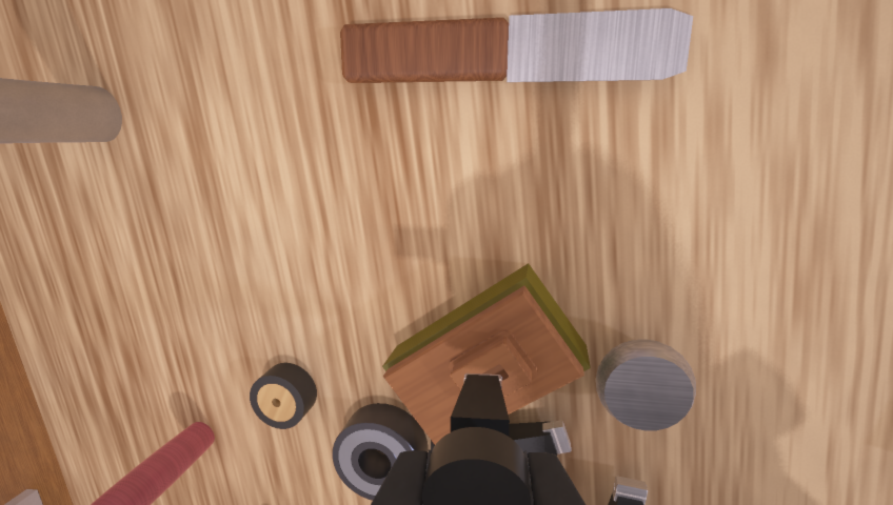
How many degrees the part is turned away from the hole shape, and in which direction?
36° clockwise
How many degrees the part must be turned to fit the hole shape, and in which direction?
36° counterclockwise
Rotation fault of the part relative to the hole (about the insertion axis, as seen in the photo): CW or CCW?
CW
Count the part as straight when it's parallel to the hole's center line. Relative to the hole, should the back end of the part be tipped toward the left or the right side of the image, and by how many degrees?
Toward the left side, 5 degrees
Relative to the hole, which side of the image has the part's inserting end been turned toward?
Left
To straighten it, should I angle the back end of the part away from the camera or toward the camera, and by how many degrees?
Away from the camera, 6 degrees
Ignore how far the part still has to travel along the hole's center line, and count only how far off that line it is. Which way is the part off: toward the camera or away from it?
Toward the camera, 4.5 mm.
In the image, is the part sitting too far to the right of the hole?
No
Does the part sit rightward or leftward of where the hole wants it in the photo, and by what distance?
Leftward, 2.3 mm
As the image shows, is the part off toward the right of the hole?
No
